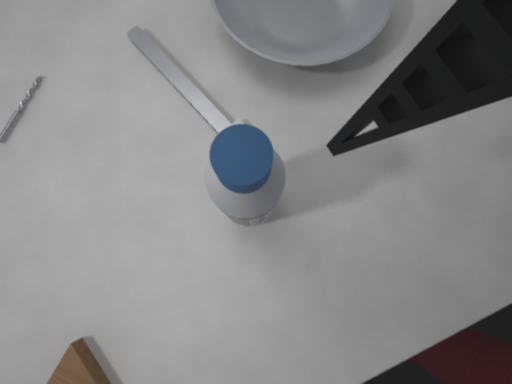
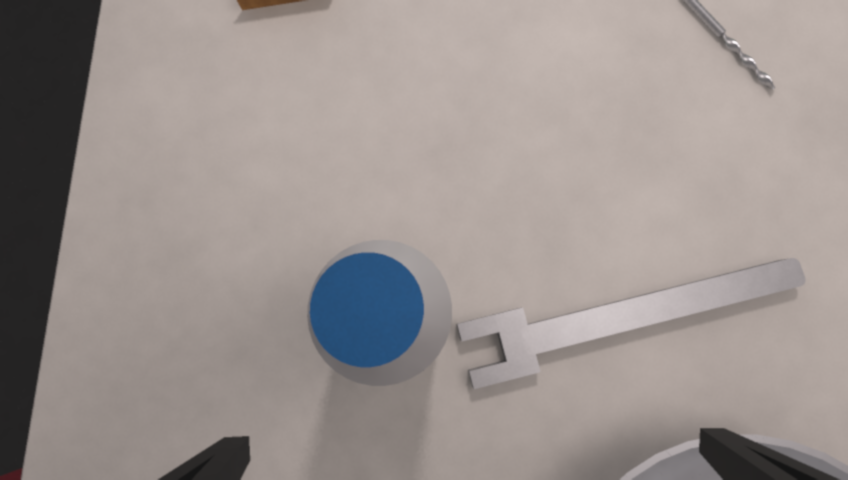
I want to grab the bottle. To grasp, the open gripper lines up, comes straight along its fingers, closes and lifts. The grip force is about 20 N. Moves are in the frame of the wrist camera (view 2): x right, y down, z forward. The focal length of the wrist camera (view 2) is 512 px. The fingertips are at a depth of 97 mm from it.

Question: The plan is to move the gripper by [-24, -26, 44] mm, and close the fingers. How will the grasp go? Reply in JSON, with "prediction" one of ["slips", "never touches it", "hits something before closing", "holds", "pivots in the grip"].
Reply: {"prediction": "holds"}
